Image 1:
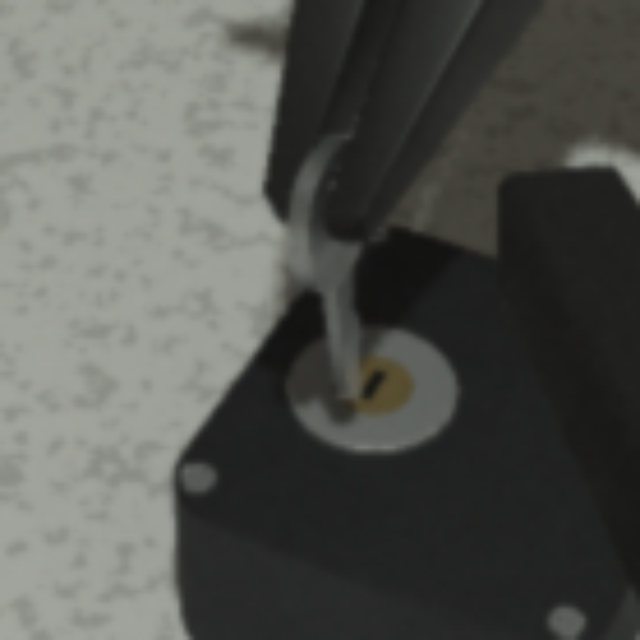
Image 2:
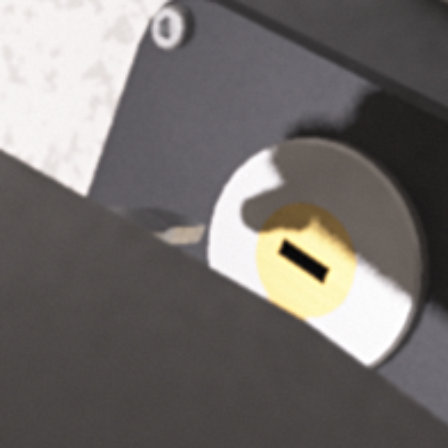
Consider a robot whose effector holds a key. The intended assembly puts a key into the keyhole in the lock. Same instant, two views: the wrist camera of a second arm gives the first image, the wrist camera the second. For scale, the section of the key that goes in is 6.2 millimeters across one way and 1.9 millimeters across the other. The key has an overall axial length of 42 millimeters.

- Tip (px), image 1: (352,395)
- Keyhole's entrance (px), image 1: (372,384)
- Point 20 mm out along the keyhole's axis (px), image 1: (377,287)
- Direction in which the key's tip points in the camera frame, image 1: [0.10, 0.78, 0.62]
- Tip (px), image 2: (195,229)
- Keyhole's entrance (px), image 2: (303,260)
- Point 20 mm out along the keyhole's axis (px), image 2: (161,282)
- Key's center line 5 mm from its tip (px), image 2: (165,228)
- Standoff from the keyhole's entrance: 6.4 mm
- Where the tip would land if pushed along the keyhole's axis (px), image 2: (238,224)
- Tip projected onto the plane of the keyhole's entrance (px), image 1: (351,425)

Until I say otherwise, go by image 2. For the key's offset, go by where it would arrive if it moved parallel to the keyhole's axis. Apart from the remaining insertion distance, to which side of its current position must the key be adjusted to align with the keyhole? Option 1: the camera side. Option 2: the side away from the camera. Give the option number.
1

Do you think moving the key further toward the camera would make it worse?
No

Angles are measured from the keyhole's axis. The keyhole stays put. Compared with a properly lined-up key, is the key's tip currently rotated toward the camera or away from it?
The tip is rotated 7° away from the camera.

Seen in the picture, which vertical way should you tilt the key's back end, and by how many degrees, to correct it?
Down, 6°

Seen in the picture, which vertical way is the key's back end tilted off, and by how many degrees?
Up, 6°

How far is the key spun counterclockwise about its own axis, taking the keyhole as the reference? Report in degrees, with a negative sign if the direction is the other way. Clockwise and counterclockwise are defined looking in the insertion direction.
+3

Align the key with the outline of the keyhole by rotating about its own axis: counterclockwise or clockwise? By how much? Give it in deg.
Clockwise, 3 degrees

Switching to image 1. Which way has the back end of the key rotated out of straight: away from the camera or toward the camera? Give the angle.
Away from the camera, 5°

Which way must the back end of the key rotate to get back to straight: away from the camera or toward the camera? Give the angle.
Toward the camera, 5°
